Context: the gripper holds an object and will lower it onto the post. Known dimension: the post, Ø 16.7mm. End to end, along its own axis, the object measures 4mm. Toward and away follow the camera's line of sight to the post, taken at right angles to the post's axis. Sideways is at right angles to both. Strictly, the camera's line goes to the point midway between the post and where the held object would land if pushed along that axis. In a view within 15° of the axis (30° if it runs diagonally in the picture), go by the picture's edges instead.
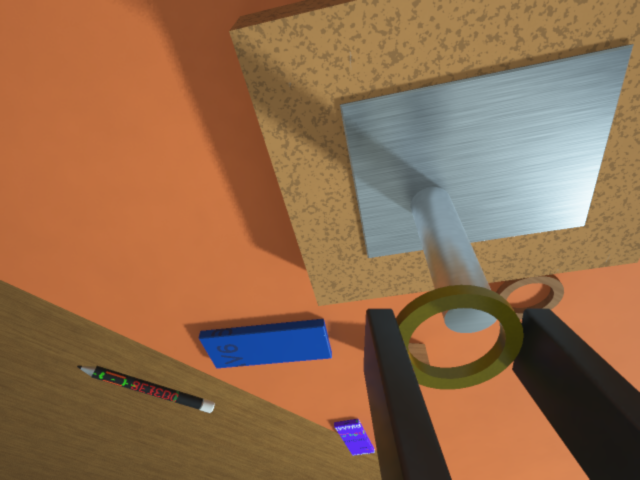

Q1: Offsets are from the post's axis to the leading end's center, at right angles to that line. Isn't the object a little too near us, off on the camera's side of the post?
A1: Yes
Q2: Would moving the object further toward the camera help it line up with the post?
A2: No
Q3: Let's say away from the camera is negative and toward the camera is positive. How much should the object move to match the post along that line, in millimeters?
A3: -4.0 mm
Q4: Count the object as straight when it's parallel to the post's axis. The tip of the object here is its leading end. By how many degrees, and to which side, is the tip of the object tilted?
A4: 3° to the left
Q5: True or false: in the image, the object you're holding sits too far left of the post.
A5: True
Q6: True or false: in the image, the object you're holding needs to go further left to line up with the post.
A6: False
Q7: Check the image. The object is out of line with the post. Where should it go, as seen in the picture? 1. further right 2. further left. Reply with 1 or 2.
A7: 1
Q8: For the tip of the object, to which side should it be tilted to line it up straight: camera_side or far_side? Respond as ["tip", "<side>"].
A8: ["tip", "camera_side"]
